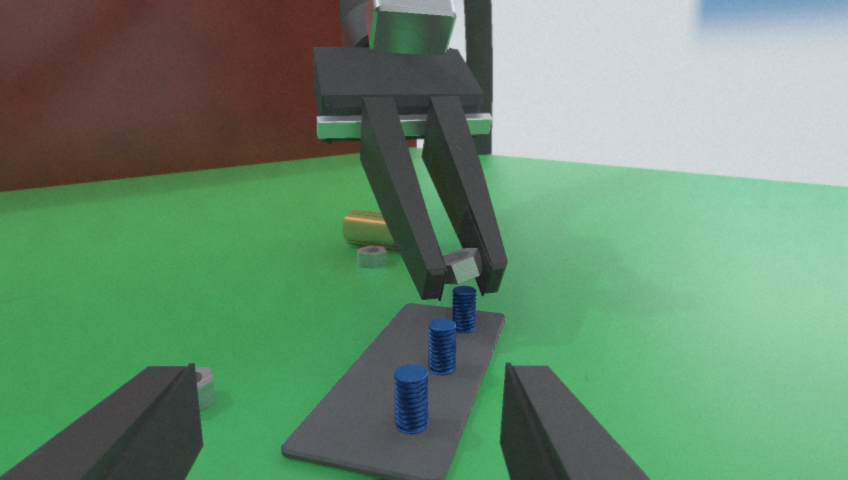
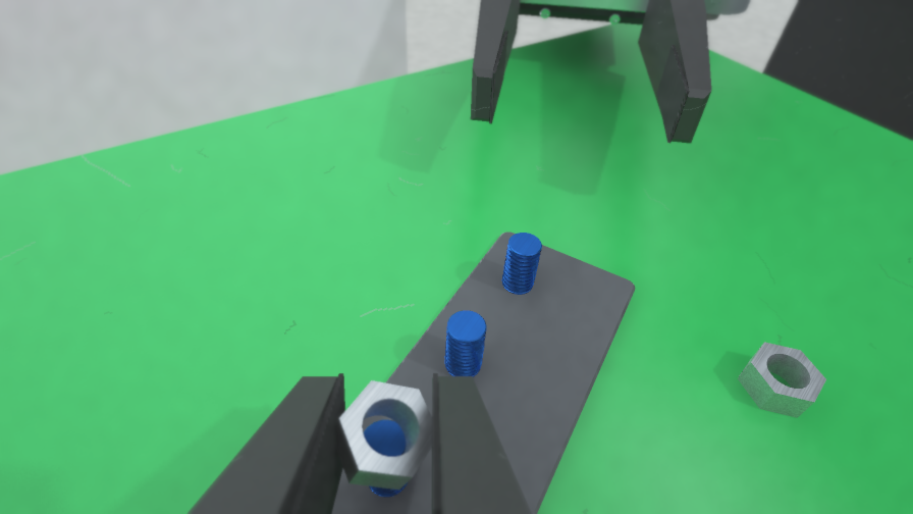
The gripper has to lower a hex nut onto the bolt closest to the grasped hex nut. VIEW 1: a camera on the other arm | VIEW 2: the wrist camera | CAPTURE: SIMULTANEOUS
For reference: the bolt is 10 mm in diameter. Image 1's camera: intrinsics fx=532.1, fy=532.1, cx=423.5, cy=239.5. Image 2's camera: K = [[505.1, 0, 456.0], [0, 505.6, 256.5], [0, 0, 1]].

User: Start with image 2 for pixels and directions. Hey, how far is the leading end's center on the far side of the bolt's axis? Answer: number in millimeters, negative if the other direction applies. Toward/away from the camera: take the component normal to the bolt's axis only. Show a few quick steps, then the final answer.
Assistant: Image 2: leading end at (379, 442), bolt at (383, 441)
Image 1: leading end at (463, 275), bolt at (464, 289)
Let g be the gap along the axis, d the offset away from image 2's camera, and s the offset to the right in image 2
s ≈ -0.9 mm
In image 2 it looks -0.1 mm out along the axis: 0.42 g + 0.91 d + 0.01 s = -0.1
In image 1 it looks 5.7 mm out along the axis: 0.93 g - 0.3 d - 0.18 s = 5.7
Solving: g = 5.2 mm, d = -2.5 mm
So: -2.5
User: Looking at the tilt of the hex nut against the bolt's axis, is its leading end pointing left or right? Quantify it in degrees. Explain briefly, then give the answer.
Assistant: Leading end at (379, 442)
10 mm back along its center line: (393, 423)
If it were straight, that would be at (375, 417)
The difference has a component of 16.7 px right
At about 5.79 px/mm, that's 16.7 / 5.79 = 2.9 mm
Its rear end leans asin(2.9 / 10) = 17° that way, so its leading end points left
So: left, 17°
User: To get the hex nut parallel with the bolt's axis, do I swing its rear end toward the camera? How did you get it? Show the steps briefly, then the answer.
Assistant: Leading end at (379, 442)
10 mm back along its center line: (393, 423)
If it were straight, that would be at (375, 417)
The difference has a component of 8.1 px toward the camera
At about 5.27 px/mm, that's 8.1 / 5.27 = 1.5 mm
Its rear end leans asin(1.5 / 10) = 9° that way, so its leading end points away from the camera
So: no
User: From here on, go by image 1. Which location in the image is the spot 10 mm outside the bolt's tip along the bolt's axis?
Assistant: (464, 266)
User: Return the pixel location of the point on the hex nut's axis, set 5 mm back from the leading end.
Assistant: (459, 264)
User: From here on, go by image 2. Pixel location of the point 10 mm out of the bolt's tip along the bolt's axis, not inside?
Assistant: (380, 417)
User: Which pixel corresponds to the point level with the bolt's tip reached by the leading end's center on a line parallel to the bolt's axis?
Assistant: (380, 454)
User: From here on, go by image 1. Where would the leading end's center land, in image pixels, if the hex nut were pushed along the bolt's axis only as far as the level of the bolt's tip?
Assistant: (463, 287)
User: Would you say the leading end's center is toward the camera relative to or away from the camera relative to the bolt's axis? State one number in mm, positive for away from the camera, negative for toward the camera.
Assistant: 2.6
